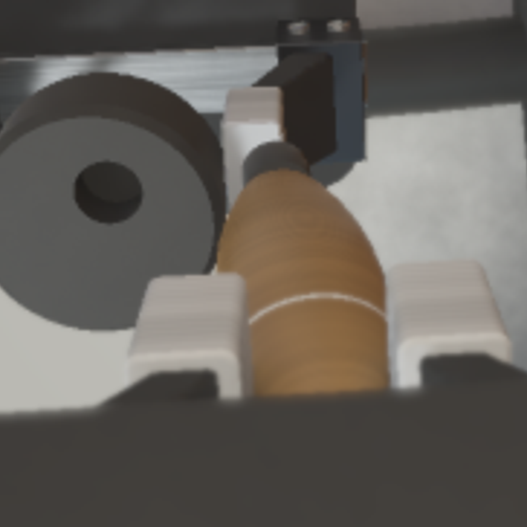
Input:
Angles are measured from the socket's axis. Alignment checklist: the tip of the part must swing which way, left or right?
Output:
right
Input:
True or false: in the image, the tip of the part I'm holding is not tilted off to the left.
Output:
False
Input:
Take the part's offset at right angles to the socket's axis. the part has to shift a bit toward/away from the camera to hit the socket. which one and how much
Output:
away, 10 mm
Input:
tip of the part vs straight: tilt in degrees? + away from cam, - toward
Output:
+7°
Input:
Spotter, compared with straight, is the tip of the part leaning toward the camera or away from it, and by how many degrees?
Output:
Away from the camera, 7°
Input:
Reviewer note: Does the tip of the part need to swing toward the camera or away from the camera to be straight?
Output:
The tip needs to swing 7° toward the camera.
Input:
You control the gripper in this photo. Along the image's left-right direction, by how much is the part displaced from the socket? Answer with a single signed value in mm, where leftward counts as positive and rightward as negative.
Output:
-26 mm
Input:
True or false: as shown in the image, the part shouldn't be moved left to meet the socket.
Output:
False
